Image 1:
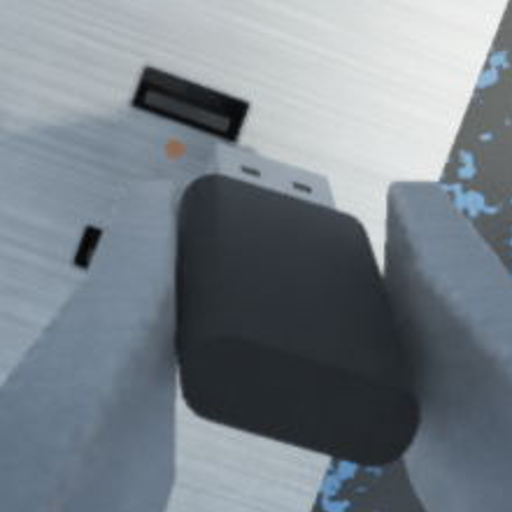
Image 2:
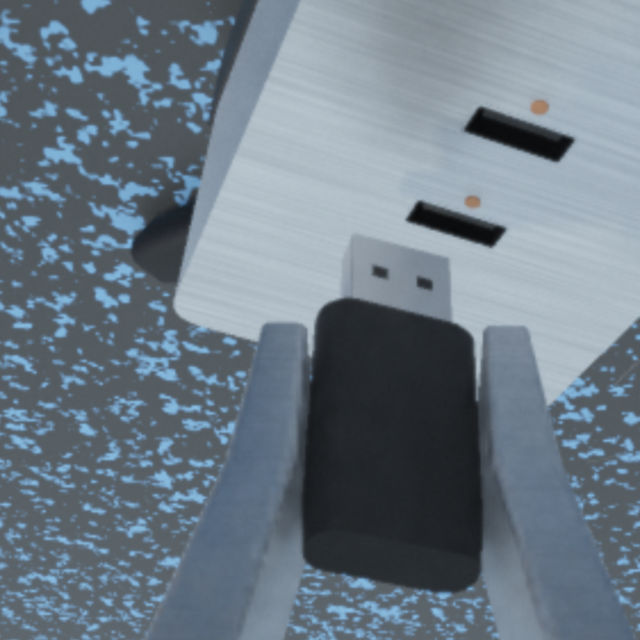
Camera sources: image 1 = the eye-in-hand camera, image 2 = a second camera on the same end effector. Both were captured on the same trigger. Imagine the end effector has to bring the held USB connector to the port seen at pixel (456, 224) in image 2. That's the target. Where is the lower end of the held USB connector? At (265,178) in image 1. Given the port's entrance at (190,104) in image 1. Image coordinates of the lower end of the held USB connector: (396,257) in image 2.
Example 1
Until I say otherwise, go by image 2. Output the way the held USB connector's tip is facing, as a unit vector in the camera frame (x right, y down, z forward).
[-0.01, -0.72, 0.69]
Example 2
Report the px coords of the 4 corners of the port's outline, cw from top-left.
(418,199), (508,227), (492,248), (404,220)
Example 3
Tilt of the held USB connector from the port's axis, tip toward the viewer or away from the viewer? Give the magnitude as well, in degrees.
Away, 11°
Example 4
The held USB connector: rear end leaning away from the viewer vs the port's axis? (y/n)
No
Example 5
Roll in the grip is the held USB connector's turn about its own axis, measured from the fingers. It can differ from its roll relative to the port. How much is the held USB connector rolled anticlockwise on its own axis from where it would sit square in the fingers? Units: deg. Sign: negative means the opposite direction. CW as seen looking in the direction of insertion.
-18
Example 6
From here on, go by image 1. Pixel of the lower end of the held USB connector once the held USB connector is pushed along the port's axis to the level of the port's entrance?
(251,161)
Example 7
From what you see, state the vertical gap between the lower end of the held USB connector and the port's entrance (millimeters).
11 mm
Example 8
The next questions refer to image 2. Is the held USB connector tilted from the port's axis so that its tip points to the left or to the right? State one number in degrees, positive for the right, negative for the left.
-4
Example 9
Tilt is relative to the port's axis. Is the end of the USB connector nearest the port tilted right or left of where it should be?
left
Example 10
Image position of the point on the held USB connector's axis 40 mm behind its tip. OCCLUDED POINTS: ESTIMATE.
(392,540)
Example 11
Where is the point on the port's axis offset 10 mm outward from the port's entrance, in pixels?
(451,289)
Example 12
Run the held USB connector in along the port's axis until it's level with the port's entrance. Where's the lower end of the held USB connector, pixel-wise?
(403,188)
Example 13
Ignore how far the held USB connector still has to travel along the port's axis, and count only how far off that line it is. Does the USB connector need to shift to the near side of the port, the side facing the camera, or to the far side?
far
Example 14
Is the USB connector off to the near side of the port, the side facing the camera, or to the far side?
near
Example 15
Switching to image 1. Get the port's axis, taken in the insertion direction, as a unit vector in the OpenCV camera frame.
[-0.08, -0.10, 0.99]
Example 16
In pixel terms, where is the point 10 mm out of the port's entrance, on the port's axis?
(198,116)
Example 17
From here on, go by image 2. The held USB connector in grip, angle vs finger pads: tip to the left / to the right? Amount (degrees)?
0°
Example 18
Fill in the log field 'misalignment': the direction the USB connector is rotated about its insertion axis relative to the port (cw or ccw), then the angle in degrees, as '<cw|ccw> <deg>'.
ccw 2
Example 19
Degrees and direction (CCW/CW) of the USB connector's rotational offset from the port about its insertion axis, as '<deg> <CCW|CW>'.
2 CCW
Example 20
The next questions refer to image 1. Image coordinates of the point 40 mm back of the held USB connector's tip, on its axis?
(297,383)
